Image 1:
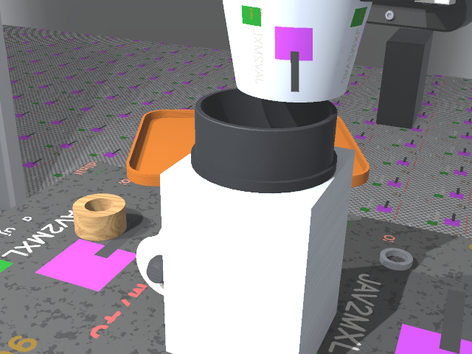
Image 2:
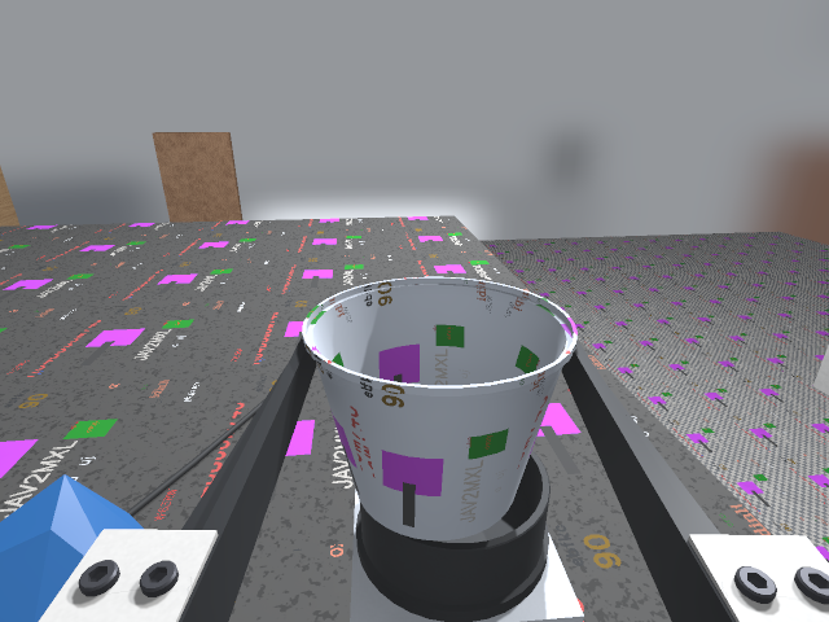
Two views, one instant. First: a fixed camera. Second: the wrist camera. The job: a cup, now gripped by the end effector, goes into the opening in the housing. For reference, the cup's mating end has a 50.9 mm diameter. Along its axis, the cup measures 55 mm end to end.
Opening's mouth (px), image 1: (265, 106)
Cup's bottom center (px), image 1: (290, 86)
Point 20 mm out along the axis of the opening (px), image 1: (267, 63)
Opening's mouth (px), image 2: (453, 471)
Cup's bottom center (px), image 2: (435, 476)
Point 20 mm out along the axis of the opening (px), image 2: (455, 424)
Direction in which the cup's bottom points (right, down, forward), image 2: [0.00, 0.92, 0.40]
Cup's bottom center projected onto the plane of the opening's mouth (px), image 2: (434, 495)
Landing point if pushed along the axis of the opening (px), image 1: (289, 102)
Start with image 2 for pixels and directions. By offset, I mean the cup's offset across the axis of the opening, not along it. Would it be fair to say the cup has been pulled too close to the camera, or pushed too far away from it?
pulled
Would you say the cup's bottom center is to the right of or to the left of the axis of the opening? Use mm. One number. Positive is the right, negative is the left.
-6.0
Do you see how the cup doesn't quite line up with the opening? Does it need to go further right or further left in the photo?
It needs to go further right.
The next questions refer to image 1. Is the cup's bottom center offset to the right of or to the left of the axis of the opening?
Right
